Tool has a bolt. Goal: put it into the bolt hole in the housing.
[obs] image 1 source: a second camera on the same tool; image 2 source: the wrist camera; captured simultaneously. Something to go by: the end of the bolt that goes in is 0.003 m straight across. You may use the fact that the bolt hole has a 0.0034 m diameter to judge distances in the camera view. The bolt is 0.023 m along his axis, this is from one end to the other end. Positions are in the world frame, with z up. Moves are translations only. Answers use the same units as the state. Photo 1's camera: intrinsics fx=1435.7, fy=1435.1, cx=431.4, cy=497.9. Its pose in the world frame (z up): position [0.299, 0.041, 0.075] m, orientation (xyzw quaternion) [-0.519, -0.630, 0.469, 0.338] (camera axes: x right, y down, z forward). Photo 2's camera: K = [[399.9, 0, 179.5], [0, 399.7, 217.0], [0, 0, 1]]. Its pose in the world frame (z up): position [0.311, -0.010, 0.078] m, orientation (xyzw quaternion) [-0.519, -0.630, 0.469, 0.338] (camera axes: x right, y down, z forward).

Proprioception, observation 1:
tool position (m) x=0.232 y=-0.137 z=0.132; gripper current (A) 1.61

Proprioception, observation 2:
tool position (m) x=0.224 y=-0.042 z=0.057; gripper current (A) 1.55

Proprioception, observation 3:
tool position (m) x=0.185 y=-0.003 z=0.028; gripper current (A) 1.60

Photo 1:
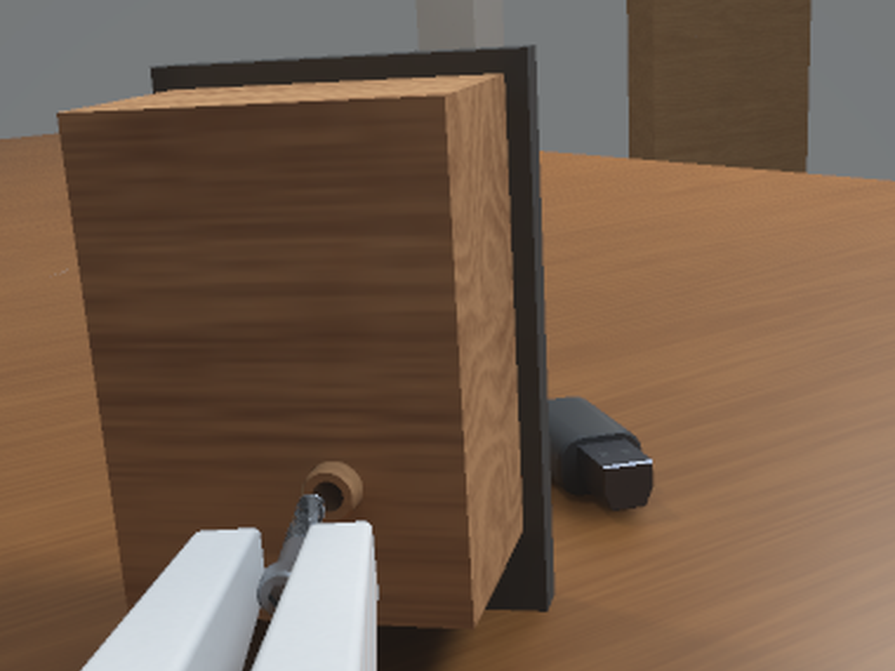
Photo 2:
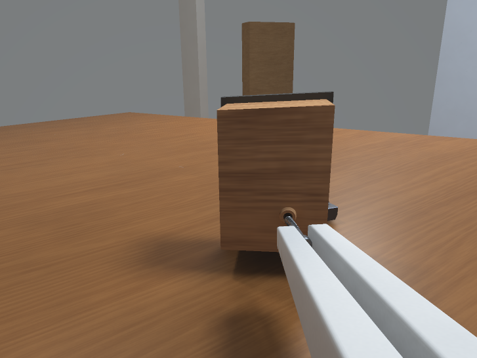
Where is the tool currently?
x=0.185 y=-0.003 z=0.028
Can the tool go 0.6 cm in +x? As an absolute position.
x=0.191 y=-0.003 z=0.028
